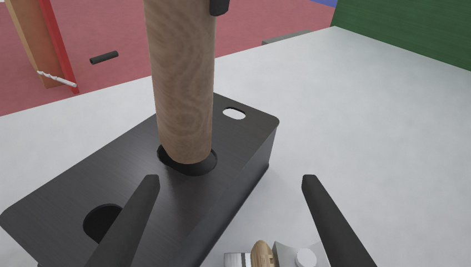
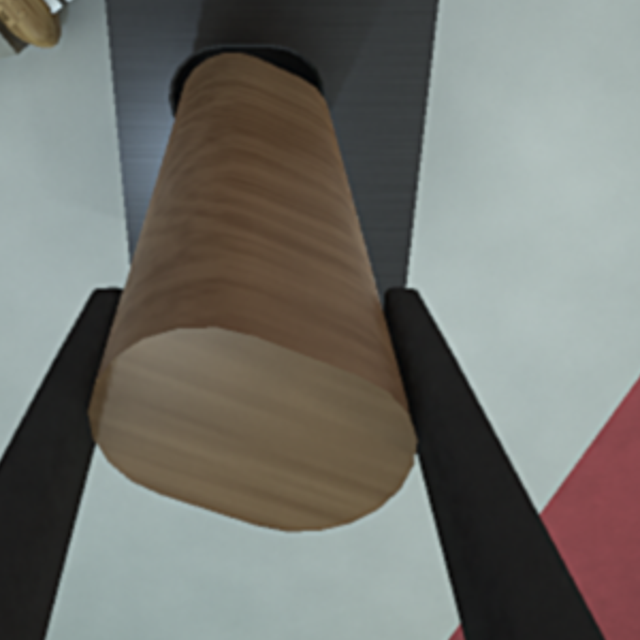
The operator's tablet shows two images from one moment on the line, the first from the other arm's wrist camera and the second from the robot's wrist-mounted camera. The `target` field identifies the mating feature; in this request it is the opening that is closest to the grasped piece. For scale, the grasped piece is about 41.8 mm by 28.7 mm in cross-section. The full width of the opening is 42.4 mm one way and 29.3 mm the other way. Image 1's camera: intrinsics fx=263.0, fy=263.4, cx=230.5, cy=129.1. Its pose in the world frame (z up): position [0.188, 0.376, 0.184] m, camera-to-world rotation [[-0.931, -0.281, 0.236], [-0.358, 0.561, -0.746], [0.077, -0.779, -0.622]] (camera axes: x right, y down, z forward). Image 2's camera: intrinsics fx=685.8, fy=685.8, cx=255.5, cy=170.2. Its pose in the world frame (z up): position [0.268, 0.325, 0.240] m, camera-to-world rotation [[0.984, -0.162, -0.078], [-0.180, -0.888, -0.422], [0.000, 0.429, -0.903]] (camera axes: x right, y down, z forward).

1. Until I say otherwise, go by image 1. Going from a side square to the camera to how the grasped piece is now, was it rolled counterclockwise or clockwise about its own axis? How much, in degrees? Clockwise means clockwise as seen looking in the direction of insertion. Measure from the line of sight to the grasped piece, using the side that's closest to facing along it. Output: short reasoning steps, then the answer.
Across its tip, its midline runs from (164, 149) to (203, 135)
Square to the camera, that would run from (162, 143) to (206, 141)
So it's rolled about 24° counterclockwise
Answer: 24 degrees counterclockwise

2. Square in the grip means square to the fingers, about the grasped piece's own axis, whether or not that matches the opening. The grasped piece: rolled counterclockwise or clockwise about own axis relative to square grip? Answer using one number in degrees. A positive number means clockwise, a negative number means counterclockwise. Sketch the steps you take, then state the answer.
Across its tip, its midline runs from (164, 149) to (203, 135)
Square in the fingers, that would run from (170, 154) to (197, 131)
So it's rolled about 25° clockwise
Answer: 25

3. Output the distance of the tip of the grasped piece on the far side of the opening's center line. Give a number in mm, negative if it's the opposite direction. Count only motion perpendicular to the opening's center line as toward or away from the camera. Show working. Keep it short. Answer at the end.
Image 1: tip at (184, 142), opening at (187, 155)
Image 2: tip at (256, 114), opening at (246, 98)
Let g be the gap along the axis, d the offset away from image 1's camera, and s the offset to the right in image 1
s ≈ -1.3 mm
In image 1 it looks 8.6 mm out along the axis: 0.72 g + 0.7 d = 8.6
In image 2 it looks 2.8 mm across the axis (right is positive): 0.68 d - 0.73 s = 2.8
Solving: g = 9.3 mm, d = 2.7 mm
Answer: 2.7

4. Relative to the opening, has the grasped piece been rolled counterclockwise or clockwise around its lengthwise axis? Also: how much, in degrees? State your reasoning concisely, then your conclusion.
Across its tip, its midline runs from (164, 149) to (203, 135)
Matched to the opening, that would run from (170, 154) to (197, 131)
So it's rolled about 25° clockwise
Answer: 25 degrees clockwise
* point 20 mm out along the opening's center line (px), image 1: (186, 132)
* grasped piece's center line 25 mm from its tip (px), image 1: (183, 112)
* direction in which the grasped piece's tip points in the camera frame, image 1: [-0.08, 0.78, 0.62]
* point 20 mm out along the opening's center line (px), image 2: (245, 124)
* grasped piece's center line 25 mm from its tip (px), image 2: (256, 151)
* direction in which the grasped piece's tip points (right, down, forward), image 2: [0.00, -0.43, 0.90]
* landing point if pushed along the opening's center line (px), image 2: (256, 102)
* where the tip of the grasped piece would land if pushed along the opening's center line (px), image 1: (185, 152)
